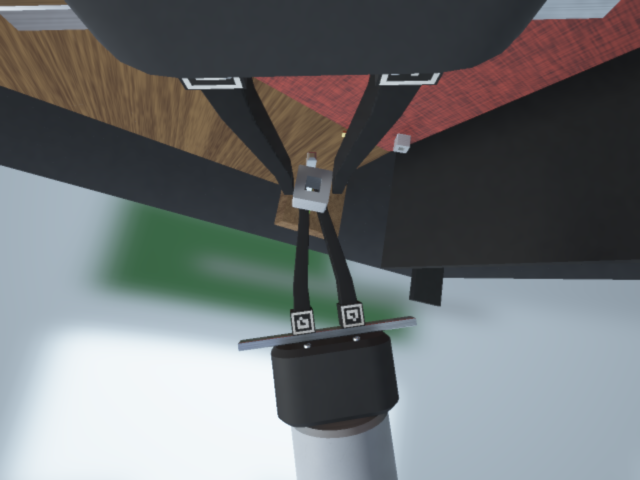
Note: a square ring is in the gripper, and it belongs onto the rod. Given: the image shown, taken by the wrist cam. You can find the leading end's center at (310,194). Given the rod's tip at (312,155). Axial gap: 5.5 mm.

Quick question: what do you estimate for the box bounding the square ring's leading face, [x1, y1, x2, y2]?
[292, 176, 329, 213]
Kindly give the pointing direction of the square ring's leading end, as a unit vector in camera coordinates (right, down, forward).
[-0.08, 0.20, 0.98]
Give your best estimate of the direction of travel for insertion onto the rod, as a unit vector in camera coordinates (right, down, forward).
[-0.07, 0.21, 0.98]
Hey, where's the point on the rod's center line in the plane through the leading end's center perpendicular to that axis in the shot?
(312,151)
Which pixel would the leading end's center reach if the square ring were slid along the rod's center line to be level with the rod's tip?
(310,197)
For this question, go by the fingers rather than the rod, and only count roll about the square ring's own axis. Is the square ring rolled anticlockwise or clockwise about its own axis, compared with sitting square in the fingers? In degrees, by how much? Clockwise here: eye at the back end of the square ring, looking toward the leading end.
11° clockwise
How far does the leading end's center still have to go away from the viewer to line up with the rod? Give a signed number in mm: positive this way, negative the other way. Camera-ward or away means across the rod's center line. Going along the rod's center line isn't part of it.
29.5
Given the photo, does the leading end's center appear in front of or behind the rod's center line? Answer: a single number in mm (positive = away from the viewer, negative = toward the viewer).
-29.5
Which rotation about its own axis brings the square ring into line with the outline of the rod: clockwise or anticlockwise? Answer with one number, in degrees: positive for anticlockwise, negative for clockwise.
11
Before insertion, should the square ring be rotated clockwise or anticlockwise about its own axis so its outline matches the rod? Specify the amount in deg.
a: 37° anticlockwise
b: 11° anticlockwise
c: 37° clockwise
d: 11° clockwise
b
